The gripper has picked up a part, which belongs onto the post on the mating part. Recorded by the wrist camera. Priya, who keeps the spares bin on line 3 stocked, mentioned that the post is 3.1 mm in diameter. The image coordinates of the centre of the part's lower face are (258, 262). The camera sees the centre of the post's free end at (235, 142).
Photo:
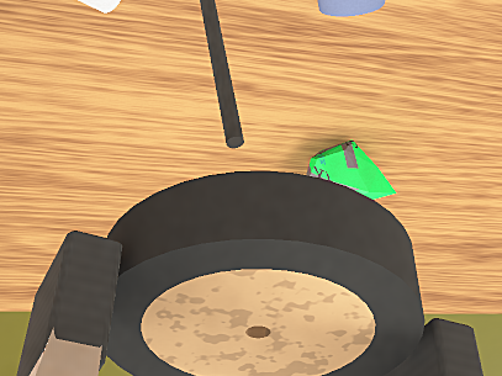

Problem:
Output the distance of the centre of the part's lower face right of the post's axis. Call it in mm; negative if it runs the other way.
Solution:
-0.1
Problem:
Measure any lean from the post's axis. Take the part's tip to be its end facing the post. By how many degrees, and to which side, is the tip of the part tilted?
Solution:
10° to the right
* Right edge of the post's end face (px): (244, 140)
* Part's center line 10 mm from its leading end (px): (258, 327)
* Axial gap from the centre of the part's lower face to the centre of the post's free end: 22.8 mm
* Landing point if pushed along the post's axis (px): (234, 143)
